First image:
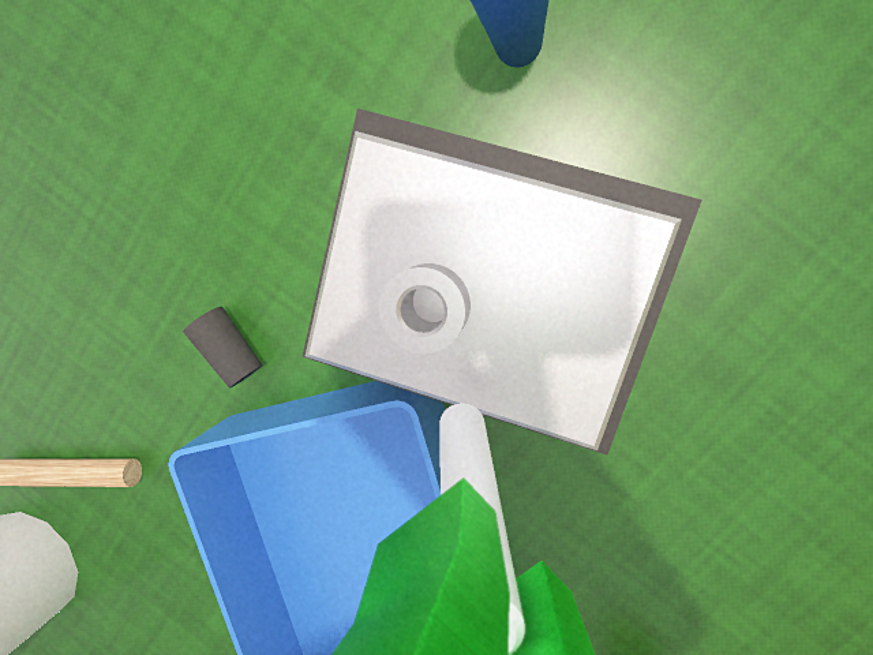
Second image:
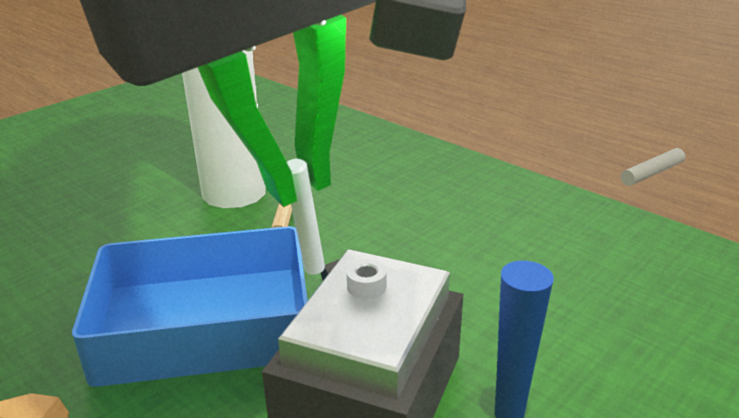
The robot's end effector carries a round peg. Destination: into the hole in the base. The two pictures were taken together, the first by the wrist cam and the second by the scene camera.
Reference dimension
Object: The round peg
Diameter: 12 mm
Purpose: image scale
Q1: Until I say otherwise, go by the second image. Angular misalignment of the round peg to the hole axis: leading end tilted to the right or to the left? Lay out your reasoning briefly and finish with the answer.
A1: Leading end at (314,268)
50 mm back along its center line: (302,203)
If it were straight, that would be at (310,194)
The difference has a component of 7.7 px to the left
At about 1.85 px/mm, that's 7.7 / 1.85 = 4.2 mm
Its rear end leans asin(4.2 / 50) = 5° that way, so its leading end points to the right
Final answer: right

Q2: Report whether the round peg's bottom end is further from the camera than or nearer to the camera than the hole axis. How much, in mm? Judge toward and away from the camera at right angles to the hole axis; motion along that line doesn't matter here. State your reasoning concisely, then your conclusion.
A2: The second image: leading end at (314,268), hole at (366,270)
The first image: leading end at (461,422), hole at (421,311)
Let g be the gap along the axis, d the offset away from the second image's camera, and s the offset to the right in the second image
s ≈ -30.5 mm
In the second image it looks 1.5 mm out along the axis: 0.81 g + 0.58 d + 0.03 s = 1.5
In the first image it looks 10.7 mm out along the axis: 0.26 g + 0.84 d - 0.48 s = 10.7
Solving: g = 8.1 mm, d = -7.2 mm
Final answer: 7.2 mm nearer

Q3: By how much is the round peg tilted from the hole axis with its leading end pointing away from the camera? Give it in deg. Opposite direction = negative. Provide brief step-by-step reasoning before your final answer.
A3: Leading end at (314,268)
50 mm back along its center line: (302,203)
If it were straight, that would be at (310,194)
The difference has a component of 7.5 px nearer to the camera
At about 0.91 px/mm, that's 7.5 / 0.91 = 8.2 mm
Its rear end leans asin(8.2 / 50) = 9° that way, so its leading end points further from the camera
Final answer: 9
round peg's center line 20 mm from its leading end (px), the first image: (465,456)
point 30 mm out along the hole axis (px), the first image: (395,333)
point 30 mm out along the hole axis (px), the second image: (365,228)
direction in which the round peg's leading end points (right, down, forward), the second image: [0.09, 0.76, 0.64]
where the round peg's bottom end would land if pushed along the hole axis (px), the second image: (315,279)
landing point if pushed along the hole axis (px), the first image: (465,412)
